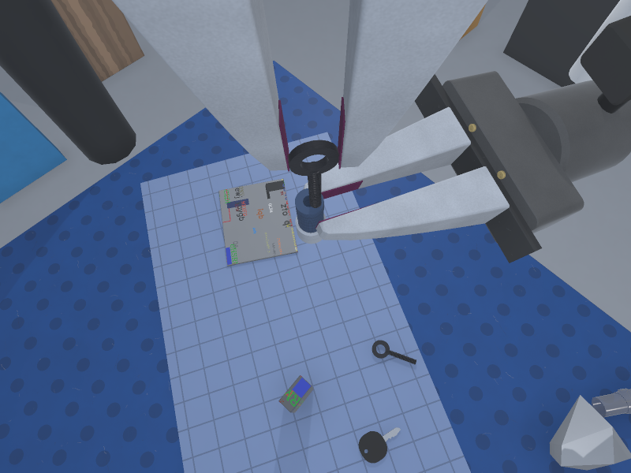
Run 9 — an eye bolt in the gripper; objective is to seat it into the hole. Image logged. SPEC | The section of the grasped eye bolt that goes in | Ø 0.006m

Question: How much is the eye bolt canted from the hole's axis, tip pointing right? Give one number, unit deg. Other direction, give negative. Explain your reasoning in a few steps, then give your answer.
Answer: Tip at (315, 202)
50 mm back along its center line: (313, 146)
If it were straight, that would be at (313, 145)
The difference has a component of 0.2 px left
At about 2.7 px/mm, that's 0.2 / 2.7 = 0.1 mm
Its back end leans asin(0.1 / 50) = 0° that way
Final answer: 0

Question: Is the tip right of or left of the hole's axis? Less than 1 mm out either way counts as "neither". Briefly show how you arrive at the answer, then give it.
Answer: Tip at (315, 202), hole at (309, 201)
Gap along the axis ≈ 0.2 mm
Pushed straight in, it lands at (315, 203)
Its miss has a component of 6.1 px right
Scale that way ≈ 2.03 px/mm
Offset = 6.1 / 2.03 = 3.0 mm
Final answer: right

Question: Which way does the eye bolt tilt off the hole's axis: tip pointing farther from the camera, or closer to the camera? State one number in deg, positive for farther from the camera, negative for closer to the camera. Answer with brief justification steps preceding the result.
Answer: If it were straight, the eye bolt would be seen about 25° from end-on
It's seen about 25° from end-on
Its back end leans 25 - 25 = 0°
Final answer: 0

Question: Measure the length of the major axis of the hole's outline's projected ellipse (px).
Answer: 13 px

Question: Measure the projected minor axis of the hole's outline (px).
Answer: 12 px

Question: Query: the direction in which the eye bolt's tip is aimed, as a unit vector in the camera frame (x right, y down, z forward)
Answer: [0.02, 0.34, 0.94]

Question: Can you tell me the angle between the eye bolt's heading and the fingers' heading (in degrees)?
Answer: 4 degrees

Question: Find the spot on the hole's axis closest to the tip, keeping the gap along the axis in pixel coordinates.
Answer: (309, 201)
